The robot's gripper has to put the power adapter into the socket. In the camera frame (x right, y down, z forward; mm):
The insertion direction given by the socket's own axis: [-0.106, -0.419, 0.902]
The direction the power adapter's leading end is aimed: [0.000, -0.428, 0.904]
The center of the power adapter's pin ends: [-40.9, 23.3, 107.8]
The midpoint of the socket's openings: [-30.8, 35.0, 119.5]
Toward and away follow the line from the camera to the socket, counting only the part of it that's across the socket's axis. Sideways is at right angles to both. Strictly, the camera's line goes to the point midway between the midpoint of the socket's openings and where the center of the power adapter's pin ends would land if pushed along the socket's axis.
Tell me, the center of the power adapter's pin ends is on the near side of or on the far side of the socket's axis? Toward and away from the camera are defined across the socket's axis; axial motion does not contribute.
Near side

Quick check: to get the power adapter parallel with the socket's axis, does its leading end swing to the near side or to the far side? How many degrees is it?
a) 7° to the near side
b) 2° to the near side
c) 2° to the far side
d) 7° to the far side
c

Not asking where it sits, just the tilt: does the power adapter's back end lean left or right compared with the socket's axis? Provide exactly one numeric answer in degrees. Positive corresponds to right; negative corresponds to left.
-6

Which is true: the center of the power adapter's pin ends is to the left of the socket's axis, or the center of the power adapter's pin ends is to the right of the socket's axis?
Left
